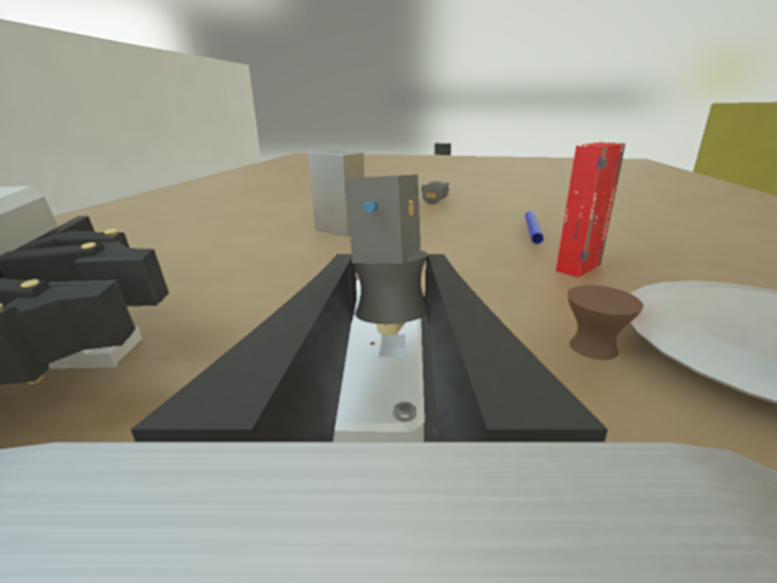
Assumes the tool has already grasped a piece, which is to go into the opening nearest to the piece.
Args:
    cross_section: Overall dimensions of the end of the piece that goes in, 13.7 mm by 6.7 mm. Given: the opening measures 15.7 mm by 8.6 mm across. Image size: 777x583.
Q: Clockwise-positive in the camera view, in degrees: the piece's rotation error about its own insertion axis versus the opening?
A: 14°
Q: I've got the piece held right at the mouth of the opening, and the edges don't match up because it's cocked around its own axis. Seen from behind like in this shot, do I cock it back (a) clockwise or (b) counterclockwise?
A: b
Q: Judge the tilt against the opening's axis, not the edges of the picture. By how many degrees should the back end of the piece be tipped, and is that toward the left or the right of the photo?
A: 3°, toward the right.
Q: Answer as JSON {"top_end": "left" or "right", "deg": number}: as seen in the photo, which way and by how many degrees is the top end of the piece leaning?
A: {"top_end": "left", "deg": 3}
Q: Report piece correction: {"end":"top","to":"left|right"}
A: {"end":"top","to":"right"}
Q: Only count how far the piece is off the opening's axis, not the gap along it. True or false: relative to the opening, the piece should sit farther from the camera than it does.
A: True
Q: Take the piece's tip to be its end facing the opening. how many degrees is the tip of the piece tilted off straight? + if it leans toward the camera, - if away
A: +8°
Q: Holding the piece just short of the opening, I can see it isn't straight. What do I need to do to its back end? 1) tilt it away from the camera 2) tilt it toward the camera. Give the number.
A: 2
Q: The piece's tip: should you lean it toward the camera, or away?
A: away
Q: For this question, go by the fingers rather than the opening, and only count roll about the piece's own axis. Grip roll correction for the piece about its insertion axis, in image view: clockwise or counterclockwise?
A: counterclockwise
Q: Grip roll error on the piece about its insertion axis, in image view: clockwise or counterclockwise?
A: clockwise
